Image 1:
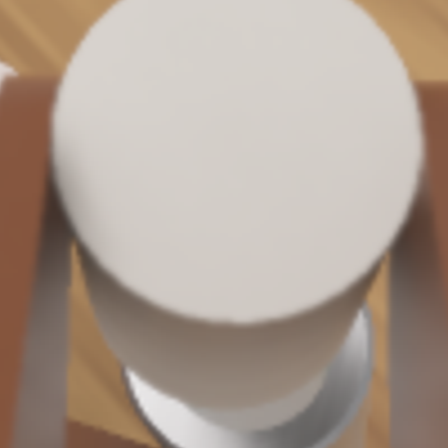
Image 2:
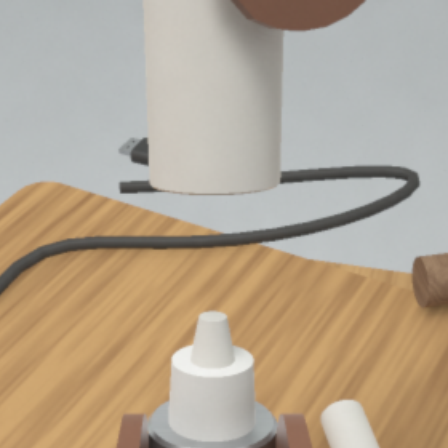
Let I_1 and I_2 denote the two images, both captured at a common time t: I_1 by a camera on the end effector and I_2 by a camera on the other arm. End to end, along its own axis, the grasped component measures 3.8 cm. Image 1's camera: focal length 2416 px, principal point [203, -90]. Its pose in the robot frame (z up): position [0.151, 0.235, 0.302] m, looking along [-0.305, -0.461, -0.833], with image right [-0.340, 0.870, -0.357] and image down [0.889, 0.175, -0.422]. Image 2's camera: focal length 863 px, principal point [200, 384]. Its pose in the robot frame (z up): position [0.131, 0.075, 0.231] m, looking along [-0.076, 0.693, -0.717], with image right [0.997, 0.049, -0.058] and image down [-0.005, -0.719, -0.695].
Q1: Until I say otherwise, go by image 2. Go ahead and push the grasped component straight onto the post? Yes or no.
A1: No. Swing the grasped component's back end 3 degrees nearer to the camera, pivoting on its leading end. Then push it straight on.
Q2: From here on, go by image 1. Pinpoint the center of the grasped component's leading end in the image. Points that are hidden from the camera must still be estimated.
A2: [225, 269]
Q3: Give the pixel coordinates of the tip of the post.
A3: [237, 311]
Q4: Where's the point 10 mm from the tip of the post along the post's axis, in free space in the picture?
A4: [231, 288]
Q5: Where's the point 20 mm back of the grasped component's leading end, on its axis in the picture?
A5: [230, 209]
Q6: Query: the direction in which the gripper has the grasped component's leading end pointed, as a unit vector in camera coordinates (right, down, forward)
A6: [0.00, 0.30, 0.95]
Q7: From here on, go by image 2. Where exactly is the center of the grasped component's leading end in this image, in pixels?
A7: [215, 183]
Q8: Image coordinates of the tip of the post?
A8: [212, 316]
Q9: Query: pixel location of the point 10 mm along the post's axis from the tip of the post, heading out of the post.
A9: [213, 247]
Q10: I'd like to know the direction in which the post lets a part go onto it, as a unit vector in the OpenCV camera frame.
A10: [0.00, 0.90, 0.44]
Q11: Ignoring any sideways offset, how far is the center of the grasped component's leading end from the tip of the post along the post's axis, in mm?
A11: 18.6 mm
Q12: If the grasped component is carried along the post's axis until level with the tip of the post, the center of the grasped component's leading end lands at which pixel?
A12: [214, 316]
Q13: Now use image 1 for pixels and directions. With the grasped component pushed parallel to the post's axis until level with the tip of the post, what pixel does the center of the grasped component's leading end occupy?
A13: [237, 313]
